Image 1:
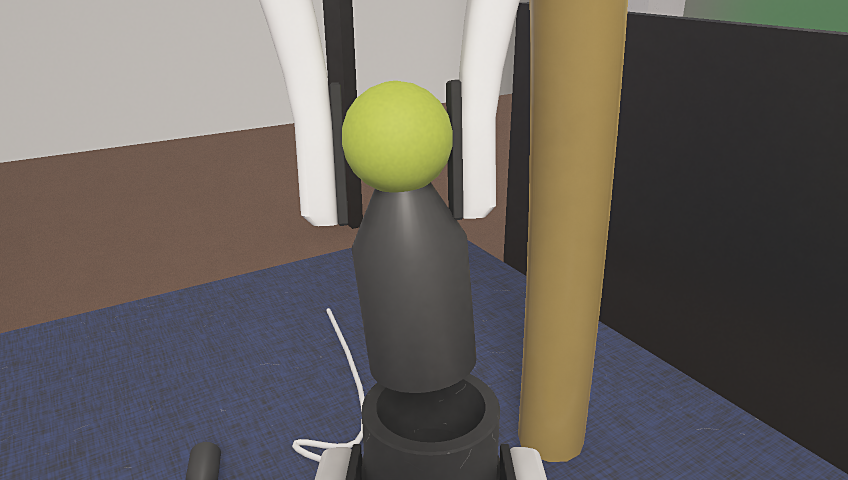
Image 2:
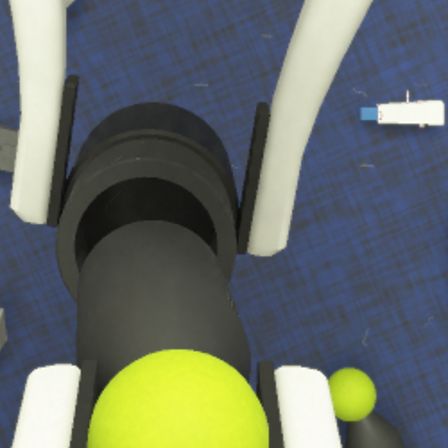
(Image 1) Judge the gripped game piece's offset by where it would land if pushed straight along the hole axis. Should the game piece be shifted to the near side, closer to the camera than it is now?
Yes

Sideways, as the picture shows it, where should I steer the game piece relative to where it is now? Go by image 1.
Further right

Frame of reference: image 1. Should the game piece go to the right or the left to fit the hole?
It should go to the right.

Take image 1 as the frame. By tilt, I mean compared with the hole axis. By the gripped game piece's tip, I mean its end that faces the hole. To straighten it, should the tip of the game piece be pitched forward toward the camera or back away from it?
The tip should be pitched back away from the camera.

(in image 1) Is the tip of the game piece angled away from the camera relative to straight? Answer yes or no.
no

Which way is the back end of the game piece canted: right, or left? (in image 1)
It's canted left.
